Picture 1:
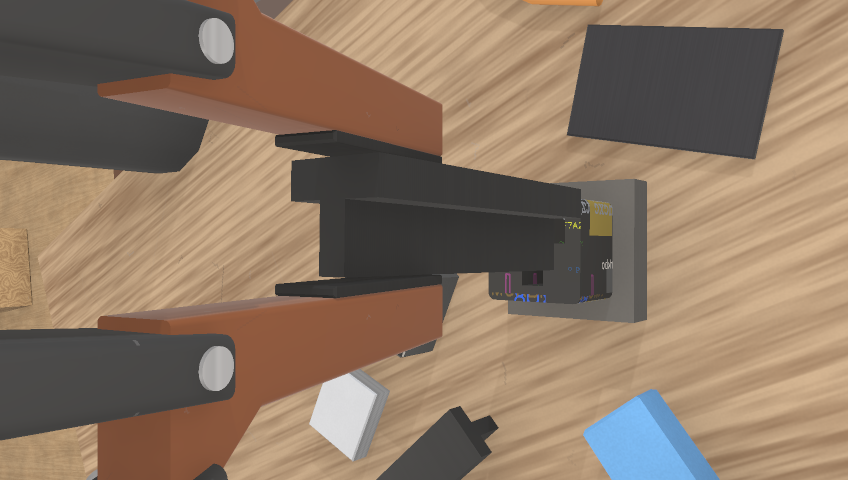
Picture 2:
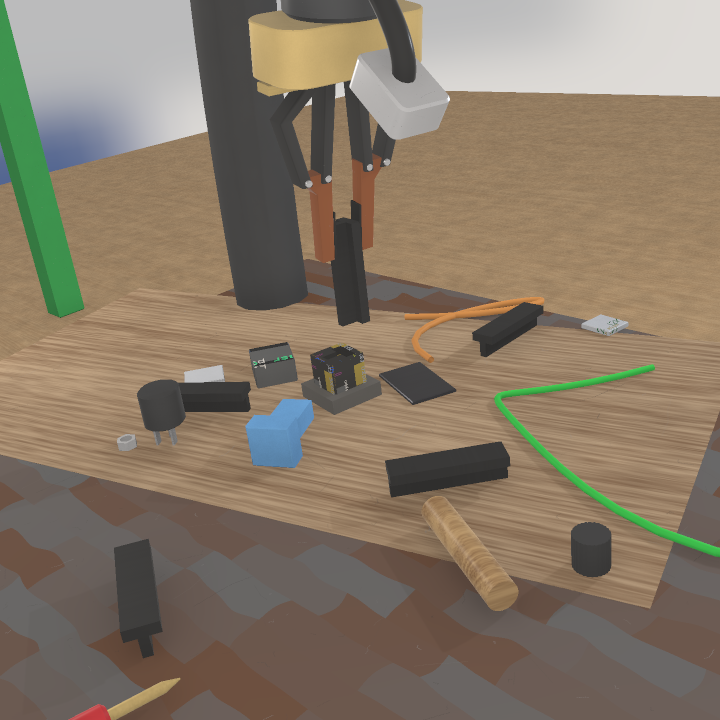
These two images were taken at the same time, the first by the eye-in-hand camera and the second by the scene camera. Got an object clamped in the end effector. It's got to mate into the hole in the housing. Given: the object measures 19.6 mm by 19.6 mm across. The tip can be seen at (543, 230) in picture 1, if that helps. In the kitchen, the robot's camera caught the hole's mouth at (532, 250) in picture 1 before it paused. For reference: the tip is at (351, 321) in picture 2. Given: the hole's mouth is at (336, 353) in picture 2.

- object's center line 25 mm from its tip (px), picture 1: (491, 226)
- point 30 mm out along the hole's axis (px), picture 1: (478, 251)
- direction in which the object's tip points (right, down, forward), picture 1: [0.60, 0.02, 0.80]
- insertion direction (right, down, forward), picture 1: [0.60, 0.01, 0.80]
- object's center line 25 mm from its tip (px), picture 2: (347, 289)
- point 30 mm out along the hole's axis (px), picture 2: (331, 317)
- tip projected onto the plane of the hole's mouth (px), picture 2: (356, 358)
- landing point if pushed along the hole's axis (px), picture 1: (592, 232)
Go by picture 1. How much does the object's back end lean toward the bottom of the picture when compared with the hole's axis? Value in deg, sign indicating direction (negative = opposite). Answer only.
-0.7
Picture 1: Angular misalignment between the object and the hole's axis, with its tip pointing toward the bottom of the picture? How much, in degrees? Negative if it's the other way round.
0.7
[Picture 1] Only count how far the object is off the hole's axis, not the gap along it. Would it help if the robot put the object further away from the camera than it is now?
Yes
